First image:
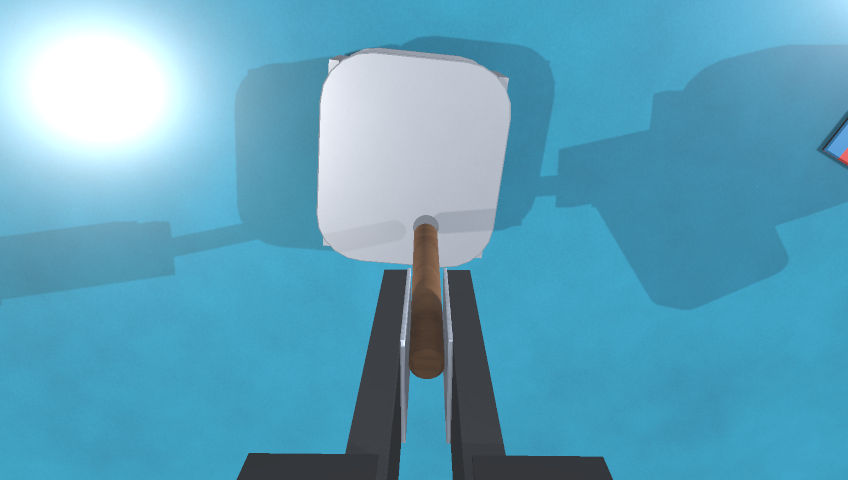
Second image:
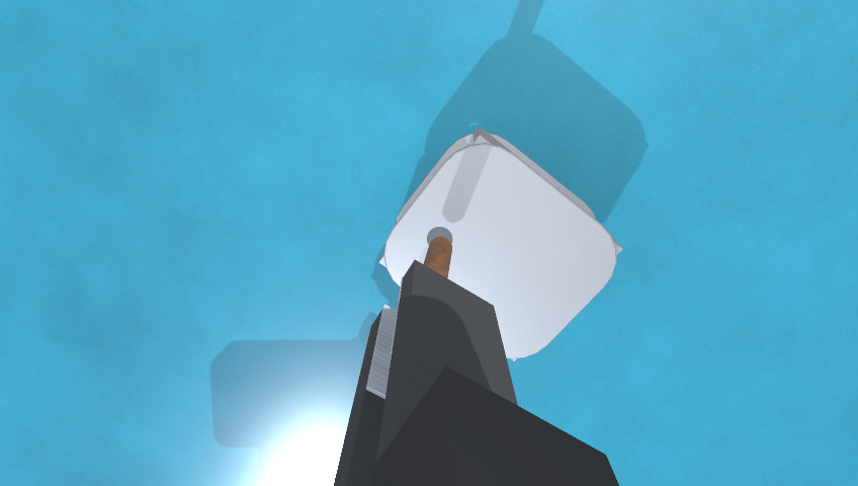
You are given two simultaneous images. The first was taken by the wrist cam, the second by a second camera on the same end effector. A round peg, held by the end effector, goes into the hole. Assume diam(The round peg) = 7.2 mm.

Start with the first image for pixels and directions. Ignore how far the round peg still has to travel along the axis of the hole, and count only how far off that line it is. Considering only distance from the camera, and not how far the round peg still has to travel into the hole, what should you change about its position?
Move it farther from the camera
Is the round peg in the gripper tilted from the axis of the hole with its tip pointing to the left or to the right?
right
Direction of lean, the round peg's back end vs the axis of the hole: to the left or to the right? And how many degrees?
left, 2°
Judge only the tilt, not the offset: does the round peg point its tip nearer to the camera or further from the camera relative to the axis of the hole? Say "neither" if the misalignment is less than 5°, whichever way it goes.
neither
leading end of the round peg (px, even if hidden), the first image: (425, 233)
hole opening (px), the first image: (425, 227)
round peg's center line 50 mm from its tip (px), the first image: (426, 317)
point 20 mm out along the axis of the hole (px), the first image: (428, 250)
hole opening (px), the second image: (439, 239)
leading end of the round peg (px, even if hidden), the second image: (440, 247)
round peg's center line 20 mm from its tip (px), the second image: (436, 267)
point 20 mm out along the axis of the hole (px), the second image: (435, 260)
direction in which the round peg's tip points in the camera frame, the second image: [0.09, -0.29, 0.95]
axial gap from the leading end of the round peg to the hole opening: 8 mm
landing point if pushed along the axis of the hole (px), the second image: (442, 239)
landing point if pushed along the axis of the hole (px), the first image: (424, 224)
